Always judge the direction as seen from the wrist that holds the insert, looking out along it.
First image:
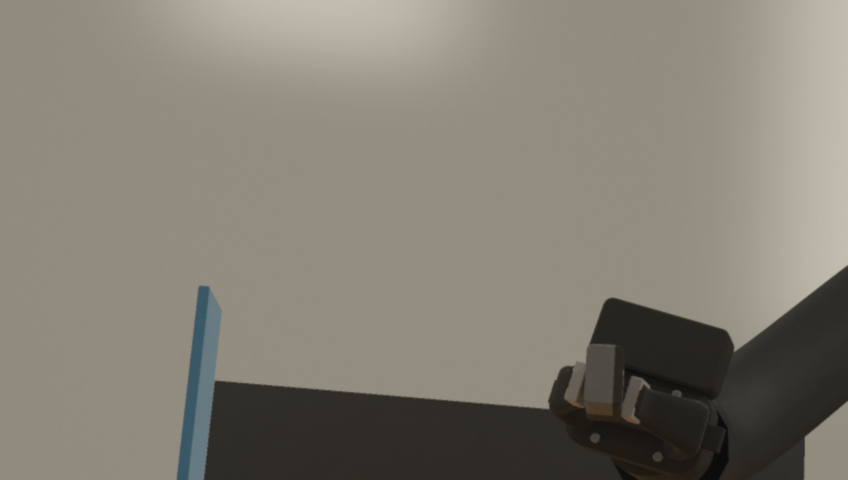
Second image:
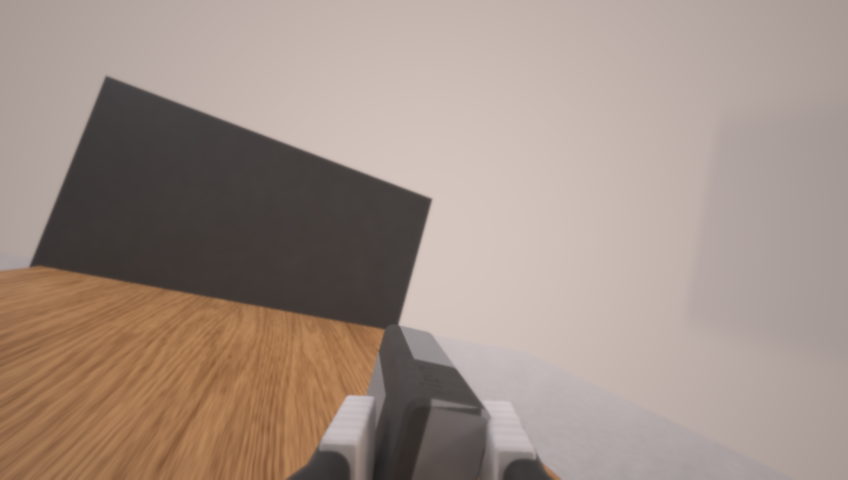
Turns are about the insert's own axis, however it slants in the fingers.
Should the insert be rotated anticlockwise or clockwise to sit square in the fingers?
Anticlockwise
